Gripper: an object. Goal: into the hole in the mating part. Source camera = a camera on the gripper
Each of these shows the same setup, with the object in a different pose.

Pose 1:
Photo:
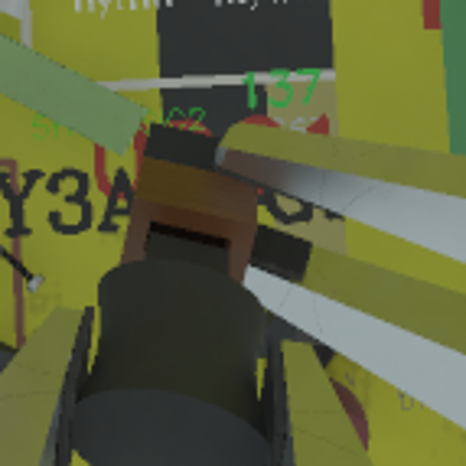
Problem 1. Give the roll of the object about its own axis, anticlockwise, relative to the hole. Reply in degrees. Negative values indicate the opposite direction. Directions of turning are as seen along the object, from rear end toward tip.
0.0
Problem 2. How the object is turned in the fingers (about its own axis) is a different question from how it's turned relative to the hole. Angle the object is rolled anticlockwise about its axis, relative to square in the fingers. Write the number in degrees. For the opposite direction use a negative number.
-5.4
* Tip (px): [186, 253]
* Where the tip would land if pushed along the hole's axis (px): [187, 245]

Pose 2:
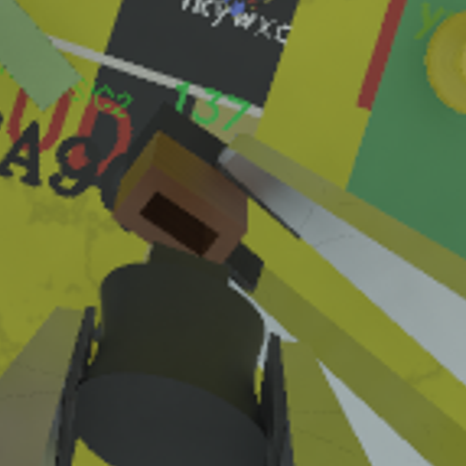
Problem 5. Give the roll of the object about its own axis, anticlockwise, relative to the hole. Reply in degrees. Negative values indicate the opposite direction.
16.8
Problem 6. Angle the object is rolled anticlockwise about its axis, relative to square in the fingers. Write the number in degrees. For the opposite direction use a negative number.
-11.4
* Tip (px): [187, 266]
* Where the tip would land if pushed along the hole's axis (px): [190, 229]

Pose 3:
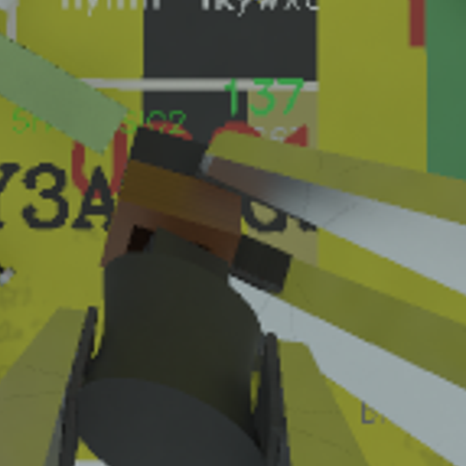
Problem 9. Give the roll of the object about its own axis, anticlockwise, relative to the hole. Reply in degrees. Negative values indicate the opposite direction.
-11.2
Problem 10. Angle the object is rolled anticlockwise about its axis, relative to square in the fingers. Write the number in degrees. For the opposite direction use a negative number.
-20.2
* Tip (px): [186, 255]
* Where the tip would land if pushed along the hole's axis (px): [186, 250]

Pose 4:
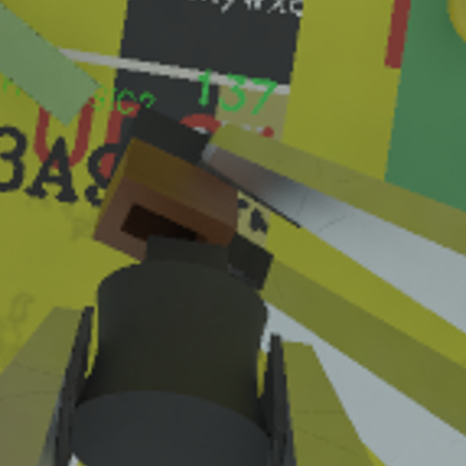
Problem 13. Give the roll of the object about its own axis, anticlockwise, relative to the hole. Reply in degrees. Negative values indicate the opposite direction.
18.3
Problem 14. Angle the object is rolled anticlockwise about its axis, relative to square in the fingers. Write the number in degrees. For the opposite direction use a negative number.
0.0
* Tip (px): [186, 253]
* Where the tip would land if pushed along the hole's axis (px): [187, 245]

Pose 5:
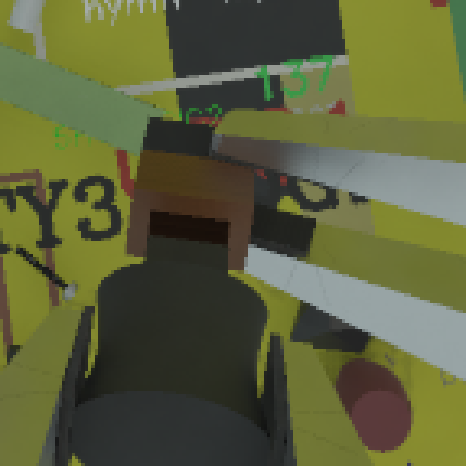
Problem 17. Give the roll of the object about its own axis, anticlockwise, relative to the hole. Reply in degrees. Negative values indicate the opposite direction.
0.0
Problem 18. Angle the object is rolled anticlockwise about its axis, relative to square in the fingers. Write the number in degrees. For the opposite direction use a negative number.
0.0
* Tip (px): [186, 253]
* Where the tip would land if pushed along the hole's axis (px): [188, 230]

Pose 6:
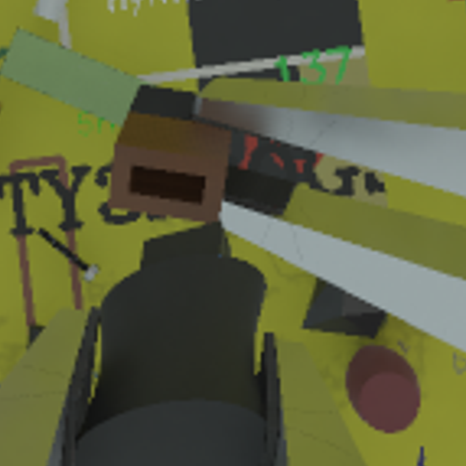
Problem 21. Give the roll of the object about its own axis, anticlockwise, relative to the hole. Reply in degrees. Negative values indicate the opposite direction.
24.9
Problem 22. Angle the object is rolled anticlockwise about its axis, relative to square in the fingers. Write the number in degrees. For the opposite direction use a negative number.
25.0
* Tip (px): [187, 242]
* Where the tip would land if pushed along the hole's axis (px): [198, 188]

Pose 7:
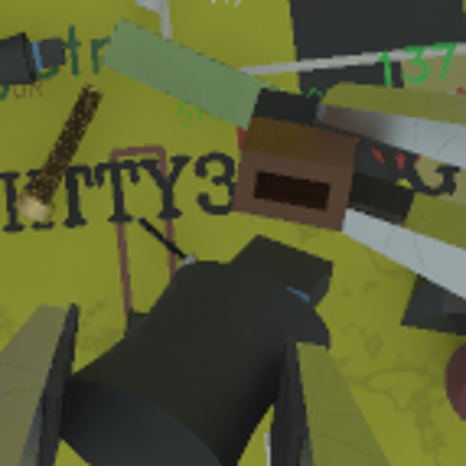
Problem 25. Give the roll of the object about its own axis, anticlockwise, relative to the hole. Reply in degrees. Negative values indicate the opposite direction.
-0.9
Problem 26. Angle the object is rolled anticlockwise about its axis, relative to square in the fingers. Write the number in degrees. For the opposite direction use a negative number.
0.4
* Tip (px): [293, 260]
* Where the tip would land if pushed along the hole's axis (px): [305, 185]

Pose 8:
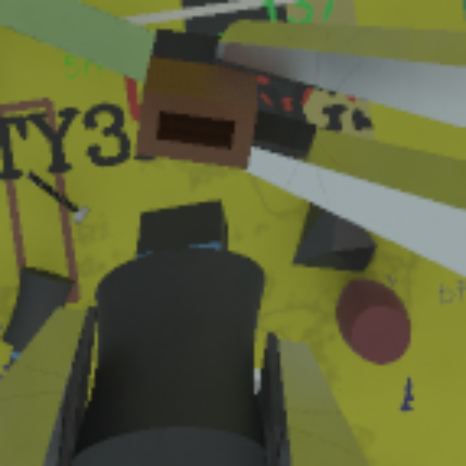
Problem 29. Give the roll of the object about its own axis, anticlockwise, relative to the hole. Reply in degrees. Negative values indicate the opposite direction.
20.0
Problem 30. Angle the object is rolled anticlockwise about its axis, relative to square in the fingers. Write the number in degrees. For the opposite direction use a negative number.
19.9
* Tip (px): [184, 217]
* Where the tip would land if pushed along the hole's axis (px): [191, 154]
